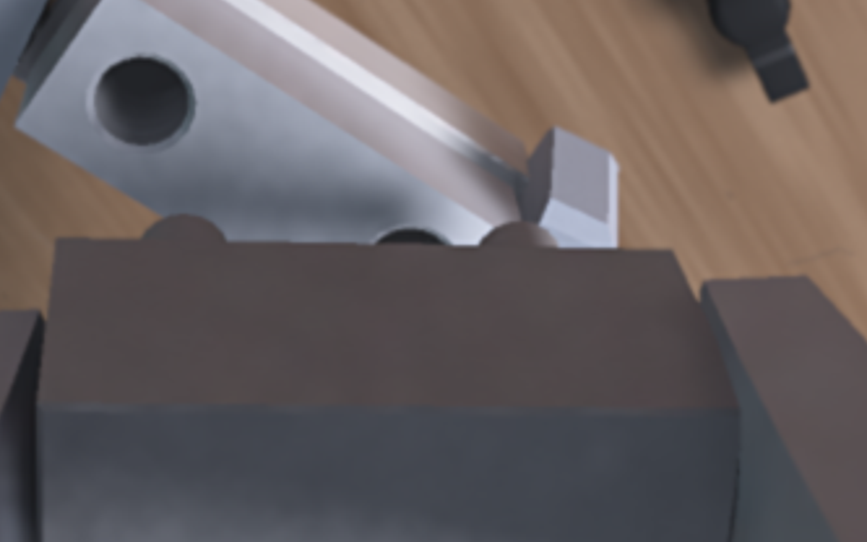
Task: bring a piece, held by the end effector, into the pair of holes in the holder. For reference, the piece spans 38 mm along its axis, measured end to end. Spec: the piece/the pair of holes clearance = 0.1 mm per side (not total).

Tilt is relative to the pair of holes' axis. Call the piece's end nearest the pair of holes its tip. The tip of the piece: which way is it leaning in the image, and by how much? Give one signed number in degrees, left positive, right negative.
2°

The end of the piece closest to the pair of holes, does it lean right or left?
It leans left.

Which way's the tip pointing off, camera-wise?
Toward the camera.

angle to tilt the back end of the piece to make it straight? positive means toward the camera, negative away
+2°

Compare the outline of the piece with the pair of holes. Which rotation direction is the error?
Counterclockwise

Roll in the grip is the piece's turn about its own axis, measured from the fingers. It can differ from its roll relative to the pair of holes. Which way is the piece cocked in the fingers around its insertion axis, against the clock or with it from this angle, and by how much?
With the clock, 6°

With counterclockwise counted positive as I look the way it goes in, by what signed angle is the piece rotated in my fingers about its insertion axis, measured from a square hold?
-6°

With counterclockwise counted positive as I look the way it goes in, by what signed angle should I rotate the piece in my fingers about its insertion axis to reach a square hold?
6°

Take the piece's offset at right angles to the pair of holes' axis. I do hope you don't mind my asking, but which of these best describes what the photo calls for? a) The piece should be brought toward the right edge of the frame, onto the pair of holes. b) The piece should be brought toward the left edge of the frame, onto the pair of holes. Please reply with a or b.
b

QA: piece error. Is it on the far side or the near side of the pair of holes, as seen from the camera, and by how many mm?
Far side, 2.8 mm

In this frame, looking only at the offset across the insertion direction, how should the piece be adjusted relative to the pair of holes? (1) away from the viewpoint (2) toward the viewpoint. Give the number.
2

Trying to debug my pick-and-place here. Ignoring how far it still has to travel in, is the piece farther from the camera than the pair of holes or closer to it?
Farther
